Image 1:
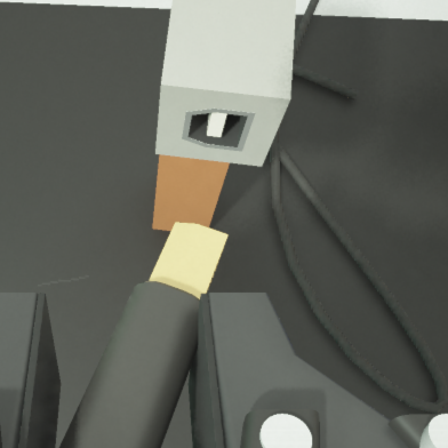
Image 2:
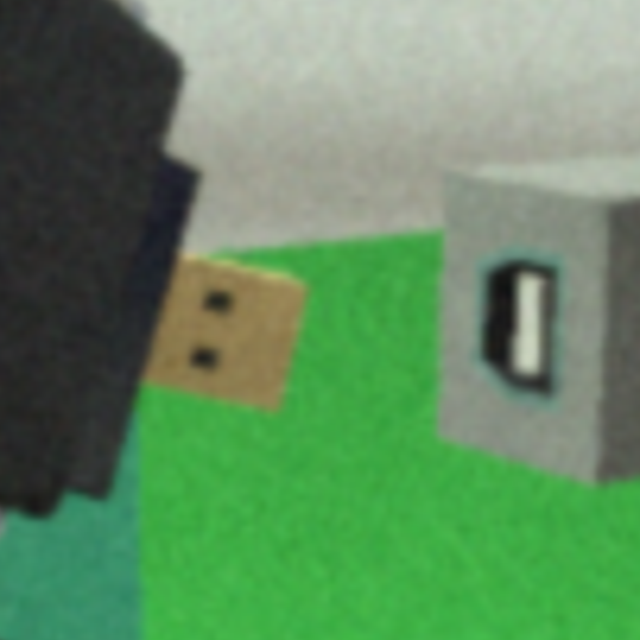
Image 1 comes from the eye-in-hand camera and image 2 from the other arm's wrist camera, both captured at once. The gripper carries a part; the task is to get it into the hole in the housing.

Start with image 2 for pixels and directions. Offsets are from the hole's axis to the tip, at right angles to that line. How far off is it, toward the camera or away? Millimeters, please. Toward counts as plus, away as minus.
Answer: -1 mm
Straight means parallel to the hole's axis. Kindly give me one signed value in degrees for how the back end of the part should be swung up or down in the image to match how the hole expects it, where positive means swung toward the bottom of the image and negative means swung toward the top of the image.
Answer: +18°
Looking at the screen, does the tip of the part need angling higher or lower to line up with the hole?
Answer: Higher
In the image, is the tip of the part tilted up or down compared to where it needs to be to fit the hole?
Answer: down
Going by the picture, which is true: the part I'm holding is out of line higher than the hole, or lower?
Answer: higher
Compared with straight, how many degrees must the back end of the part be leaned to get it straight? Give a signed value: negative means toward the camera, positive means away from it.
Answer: -11°
